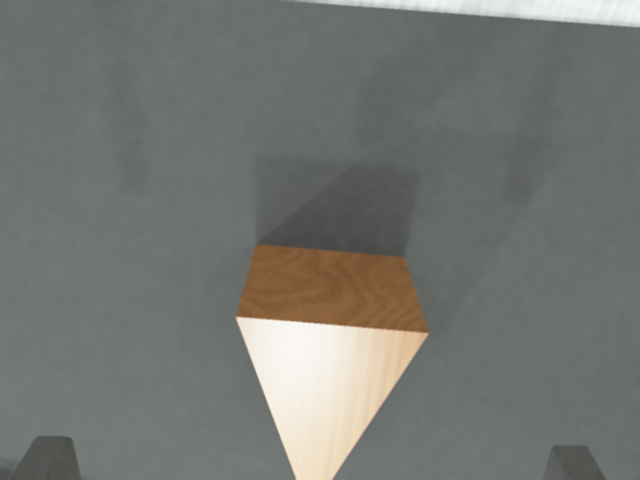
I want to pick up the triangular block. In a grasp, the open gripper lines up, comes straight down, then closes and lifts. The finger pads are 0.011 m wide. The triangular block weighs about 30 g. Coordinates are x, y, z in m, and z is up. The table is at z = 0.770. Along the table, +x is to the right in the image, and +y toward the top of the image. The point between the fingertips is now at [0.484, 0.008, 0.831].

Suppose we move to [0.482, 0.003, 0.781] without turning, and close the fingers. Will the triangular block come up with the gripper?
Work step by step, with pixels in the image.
Open fingertips: [146, 339] and [468, 345]
Their height above the table: 0.011 m
Way in: clear.
The fingers overlap it by 0.027 m from their tips.
Width at the pads: 0.029 m
Once gripped, the pads press on it about 20° from head-on.
Weight: about 30 g
Center of mass: [323, 347], 0.004 m horizontally from the middle of where it's gripped
The pads can hold that.
Answer: Yes.

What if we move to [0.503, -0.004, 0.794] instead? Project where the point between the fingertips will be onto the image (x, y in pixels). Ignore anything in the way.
[385, 388]
